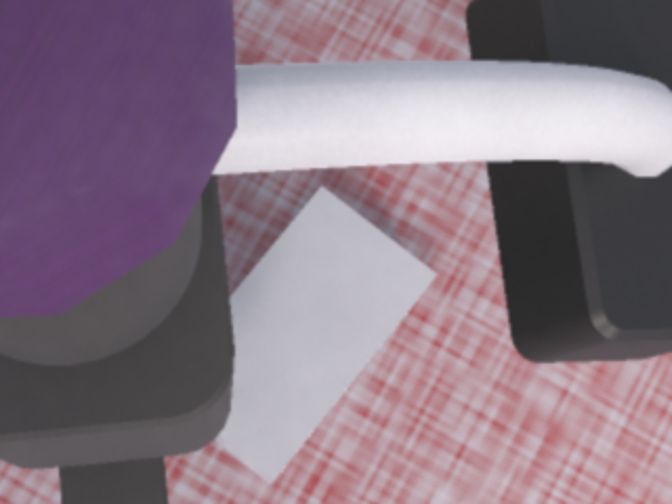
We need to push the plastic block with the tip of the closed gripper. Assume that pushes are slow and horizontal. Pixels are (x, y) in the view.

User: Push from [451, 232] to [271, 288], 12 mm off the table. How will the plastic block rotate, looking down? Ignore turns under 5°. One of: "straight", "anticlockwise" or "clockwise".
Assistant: anticlockwise
